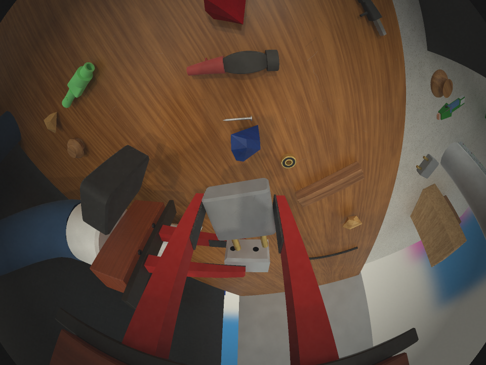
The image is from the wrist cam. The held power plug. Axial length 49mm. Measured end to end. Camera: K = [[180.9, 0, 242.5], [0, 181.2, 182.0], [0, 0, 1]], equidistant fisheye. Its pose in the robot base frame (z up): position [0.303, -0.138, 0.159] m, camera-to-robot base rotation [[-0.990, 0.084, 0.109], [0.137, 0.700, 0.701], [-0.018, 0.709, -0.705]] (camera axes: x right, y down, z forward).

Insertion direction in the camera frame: [-0.01, 0.85, 0.53]

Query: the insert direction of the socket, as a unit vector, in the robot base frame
[0.13, 0.96, 0.23]
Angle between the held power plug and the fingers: 92°
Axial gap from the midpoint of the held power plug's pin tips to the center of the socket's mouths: 21 mm
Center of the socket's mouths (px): (244, 248)

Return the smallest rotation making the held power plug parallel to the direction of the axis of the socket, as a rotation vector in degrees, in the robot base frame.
[-2, 3, -12]

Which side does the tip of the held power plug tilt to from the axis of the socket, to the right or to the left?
Right
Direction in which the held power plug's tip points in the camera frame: [0.21, 0.85, 0.48]

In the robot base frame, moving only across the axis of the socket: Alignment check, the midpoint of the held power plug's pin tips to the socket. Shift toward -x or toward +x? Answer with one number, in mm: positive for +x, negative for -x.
5

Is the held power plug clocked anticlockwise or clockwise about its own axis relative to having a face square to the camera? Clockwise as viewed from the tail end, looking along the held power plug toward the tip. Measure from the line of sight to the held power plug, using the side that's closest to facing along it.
Clockwise
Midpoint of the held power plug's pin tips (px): (251, 247)

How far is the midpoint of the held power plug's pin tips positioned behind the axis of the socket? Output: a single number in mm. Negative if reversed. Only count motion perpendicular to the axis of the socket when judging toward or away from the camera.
-15

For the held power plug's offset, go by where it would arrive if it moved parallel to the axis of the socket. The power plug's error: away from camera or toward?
Toward the camera.
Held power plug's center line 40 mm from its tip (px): (238, 202)

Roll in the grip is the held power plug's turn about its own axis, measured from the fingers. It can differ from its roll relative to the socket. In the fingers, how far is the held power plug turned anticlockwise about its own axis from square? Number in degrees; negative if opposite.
0
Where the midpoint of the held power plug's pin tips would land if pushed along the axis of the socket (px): (250, 263)

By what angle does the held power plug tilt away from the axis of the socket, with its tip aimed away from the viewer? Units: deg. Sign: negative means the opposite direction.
-2

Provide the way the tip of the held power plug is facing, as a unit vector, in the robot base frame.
[-0.08, 0.96, 0.26]
